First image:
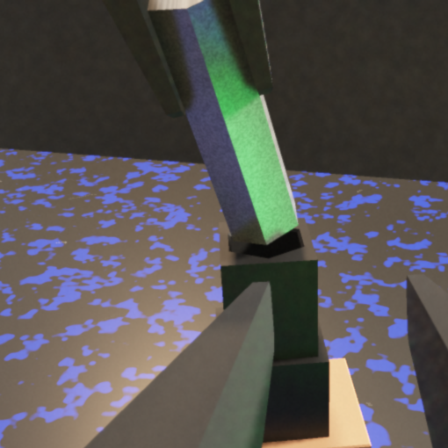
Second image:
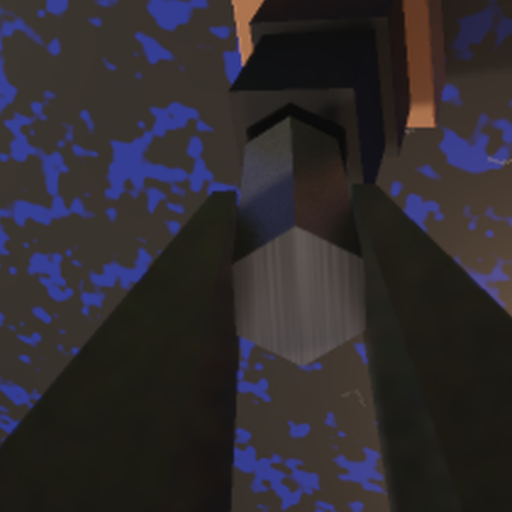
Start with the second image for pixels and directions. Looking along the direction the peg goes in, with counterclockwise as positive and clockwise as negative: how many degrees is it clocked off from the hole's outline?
-2.9°

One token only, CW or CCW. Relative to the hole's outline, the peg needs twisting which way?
CCW

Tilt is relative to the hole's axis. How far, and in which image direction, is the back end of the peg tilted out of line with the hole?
6.9° to the right

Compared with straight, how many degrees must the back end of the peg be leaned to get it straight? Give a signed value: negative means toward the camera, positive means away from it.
+17.2°

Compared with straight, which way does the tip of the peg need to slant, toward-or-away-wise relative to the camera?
Toward the camera
